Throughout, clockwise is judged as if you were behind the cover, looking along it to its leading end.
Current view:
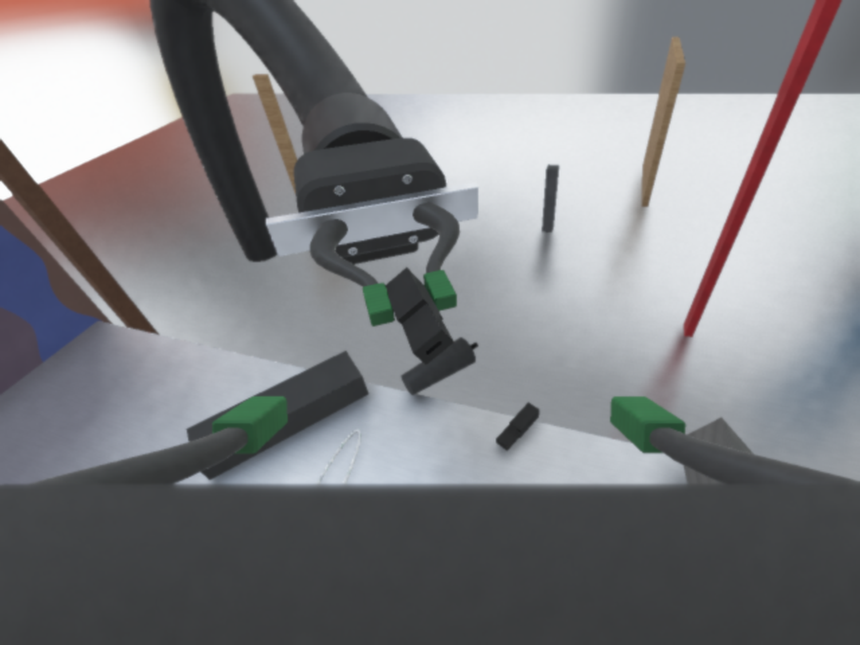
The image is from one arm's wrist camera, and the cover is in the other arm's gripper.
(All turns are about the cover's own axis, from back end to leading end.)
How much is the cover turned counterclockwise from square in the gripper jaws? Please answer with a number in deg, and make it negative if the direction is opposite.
-31.4
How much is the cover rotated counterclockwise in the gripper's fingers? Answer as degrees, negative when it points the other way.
-31.4
